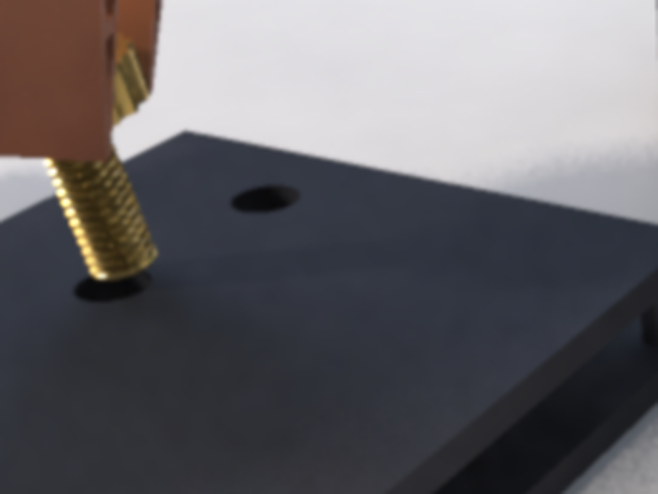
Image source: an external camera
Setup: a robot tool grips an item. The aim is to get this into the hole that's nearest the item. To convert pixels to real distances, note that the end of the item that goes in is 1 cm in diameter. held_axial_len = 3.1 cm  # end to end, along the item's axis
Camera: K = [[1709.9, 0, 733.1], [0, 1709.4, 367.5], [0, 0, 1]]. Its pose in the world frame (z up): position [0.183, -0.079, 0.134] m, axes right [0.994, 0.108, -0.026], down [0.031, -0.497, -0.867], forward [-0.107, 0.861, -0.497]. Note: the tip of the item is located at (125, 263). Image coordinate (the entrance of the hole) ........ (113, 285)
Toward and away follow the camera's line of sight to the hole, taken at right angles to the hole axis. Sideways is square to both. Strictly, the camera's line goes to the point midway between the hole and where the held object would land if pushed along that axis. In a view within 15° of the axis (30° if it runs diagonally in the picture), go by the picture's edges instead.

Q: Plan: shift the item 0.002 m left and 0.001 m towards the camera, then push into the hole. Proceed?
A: Not yet. Tilt the item's top 8° right, pivoting on its tip. Then make that move, and guide it straight in.
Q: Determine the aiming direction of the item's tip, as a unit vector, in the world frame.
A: [0.13, 0.07, -0.99]
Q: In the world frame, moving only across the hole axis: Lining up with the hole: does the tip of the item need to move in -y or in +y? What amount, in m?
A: -y, 0.002 m
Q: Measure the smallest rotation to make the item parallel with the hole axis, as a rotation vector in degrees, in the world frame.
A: [-4, 7, 0]
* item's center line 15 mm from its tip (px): (88, 173)
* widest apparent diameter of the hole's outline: 80 px
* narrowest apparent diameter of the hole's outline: 32 px
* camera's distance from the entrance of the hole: 26.7 cm
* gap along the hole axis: 0.002 m
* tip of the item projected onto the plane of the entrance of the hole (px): (128, 278)
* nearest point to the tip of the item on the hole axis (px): (109, 269)
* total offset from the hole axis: 0.003 m
